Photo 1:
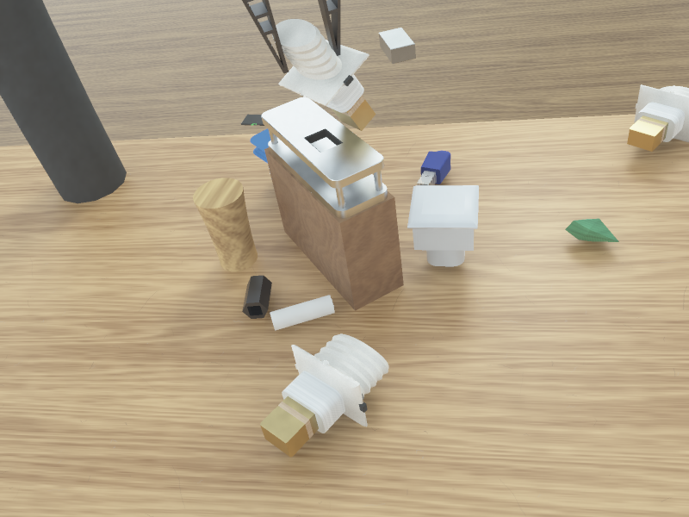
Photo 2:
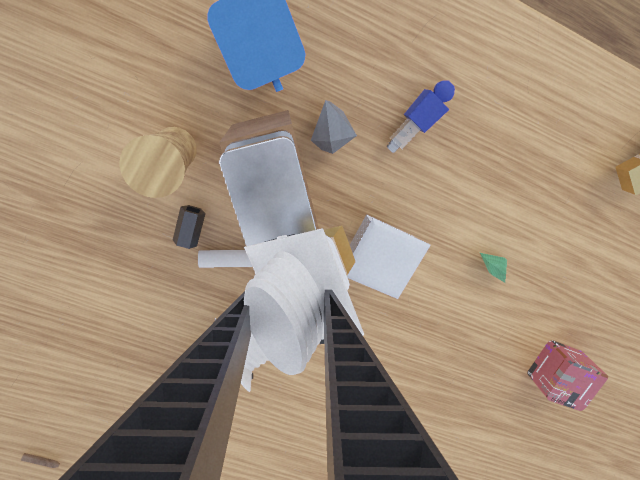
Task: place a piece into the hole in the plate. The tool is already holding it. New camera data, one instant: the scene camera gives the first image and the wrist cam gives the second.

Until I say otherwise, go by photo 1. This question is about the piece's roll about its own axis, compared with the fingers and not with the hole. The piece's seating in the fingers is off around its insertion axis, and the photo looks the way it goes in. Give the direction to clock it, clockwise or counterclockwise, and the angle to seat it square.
clockwise, 24°
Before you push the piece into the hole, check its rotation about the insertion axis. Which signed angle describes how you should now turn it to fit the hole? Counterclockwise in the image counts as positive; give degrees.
-8°
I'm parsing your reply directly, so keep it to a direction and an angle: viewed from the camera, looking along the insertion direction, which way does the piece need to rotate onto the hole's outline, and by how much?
clockwise 8°
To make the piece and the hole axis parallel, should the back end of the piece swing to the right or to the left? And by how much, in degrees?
24 deg right
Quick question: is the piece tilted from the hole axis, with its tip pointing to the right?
Yes
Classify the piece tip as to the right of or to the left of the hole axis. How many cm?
2.66 cm right
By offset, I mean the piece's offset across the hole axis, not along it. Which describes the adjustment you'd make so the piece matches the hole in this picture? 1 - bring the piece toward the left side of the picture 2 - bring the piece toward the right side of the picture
1
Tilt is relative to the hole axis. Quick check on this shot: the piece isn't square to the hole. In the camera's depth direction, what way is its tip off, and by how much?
Away from the camera, 11°
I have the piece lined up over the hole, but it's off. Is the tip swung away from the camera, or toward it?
Away from the camera.
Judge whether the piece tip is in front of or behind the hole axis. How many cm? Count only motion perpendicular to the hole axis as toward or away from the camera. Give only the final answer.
1.35 cm behind
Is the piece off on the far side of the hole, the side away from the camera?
Yes
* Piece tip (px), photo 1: (359, 118)
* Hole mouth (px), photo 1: (323, 140)
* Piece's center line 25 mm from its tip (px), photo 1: (340, 94)
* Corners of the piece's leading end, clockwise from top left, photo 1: (356, 106), (375, 114), (361, 131), (343, 122)
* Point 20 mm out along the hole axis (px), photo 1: (318, 114)
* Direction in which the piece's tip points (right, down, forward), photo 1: [0.50, 0.49, 0.72]
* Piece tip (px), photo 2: (337, 245)
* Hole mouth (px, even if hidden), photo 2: (285, 257)
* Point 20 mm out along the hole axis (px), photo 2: (285, 272)
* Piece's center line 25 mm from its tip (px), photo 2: (321, 266)
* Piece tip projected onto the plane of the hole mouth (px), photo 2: (336, 243)
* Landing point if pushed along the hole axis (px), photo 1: (359, 123)
